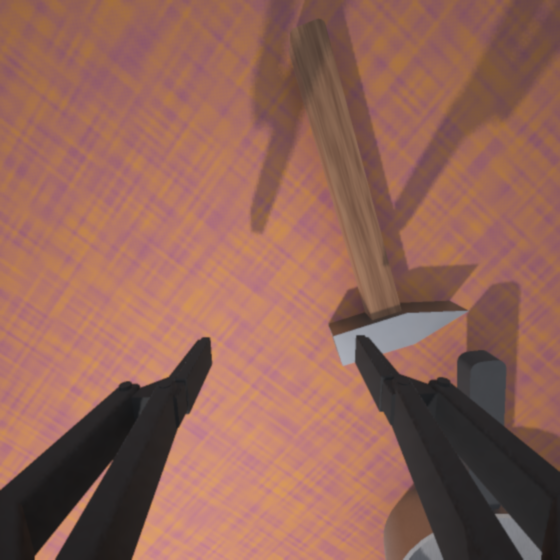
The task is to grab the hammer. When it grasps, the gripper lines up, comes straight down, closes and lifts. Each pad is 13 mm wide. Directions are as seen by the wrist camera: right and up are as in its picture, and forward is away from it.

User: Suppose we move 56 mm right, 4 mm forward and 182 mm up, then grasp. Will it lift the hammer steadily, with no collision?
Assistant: No
